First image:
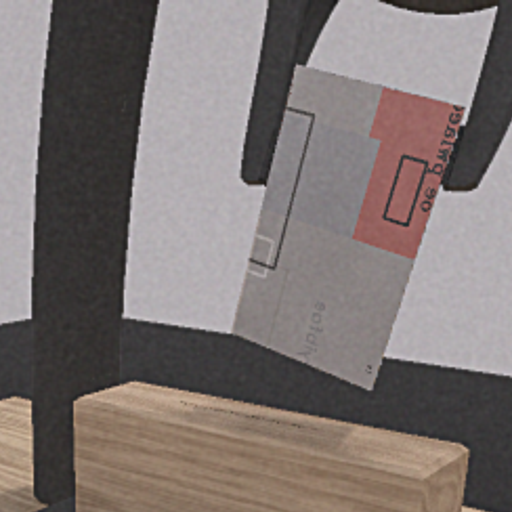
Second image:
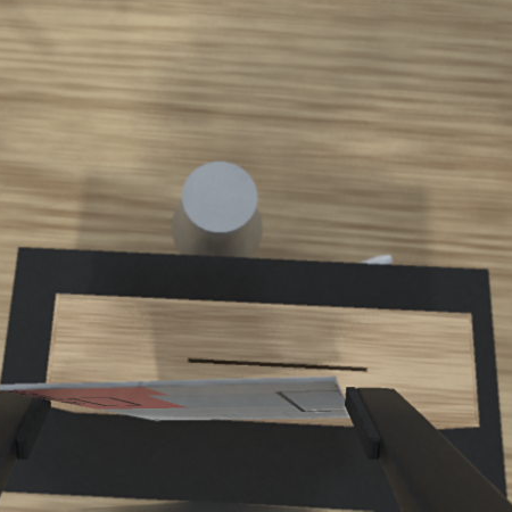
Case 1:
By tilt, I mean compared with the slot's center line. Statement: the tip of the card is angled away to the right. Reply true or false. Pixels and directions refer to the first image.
false

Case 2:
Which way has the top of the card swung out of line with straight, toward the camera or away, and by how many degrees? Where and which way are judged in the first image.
Toward the camera, 8°

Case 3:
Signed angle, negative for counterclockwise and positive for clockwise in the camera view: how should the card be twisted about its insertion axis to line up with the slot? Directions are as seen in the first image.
3°

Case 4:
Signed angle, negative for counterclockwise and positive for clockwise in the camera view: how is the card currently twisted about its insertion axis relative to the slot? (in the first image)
-3°

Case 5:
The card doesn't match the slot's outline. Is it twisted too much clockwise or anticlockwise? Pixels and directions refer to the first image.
anticlockwise

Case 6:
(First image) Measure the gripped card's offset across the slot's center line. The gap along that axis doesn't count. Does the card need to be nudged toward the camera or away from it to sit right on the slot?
Toward it

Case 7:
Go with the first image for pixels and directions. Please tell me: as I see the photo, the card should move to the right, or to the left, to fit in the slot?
To the left
